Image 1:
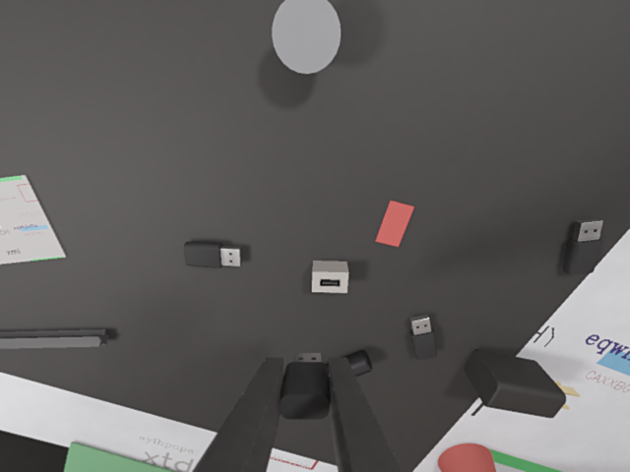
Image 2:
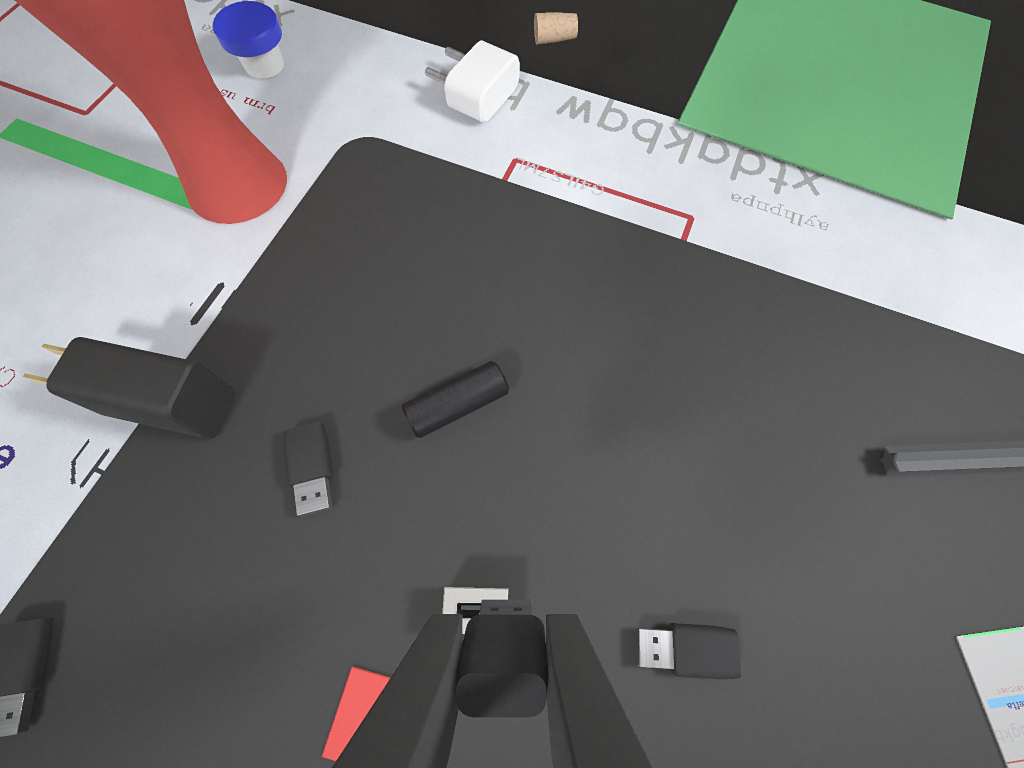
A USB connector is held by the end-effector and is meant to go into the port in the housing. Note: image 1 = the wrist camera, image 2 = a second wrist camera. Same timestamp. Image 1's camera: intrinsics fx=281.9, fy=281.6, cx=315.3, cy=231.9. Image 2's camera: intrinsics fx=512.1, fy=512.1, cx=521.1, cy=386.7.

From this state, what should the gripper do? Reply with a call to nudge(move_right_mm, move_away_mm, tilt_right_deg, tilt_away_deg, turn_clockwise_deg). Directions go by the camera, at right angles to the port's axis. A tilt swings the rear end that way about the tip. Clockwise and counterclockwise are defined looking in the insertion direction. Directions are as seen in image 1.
nudge(11.2, -2.3, -1, 22, 1)
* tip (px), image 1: [307, 357]
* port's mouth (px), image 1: [330, 282]
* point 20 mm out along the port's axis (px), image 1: [331, 302]
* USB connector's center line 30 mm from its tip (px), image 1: [305, 399]
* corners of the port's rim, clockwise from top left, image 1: [320, 279], [340, 279], [339, 286], [320, 285]
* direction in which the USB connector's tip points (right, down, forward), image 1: [0.00, 0.00, 1.00]
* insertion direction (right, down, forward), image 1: [0.02, -0.37, 0.93]
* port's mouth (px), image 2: [474, 610]
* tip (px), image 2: [506, 608]
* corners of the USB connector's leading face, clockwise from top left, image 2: [481, 598], [532, 598], [532, 617], [481, 617]
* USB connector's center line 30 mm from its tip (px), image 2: [502, 681]
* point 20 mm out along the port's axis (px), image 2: [470, 613]
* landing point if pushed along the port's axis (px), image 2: [508, 603]
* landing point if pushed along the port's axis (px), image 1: [311, 285]
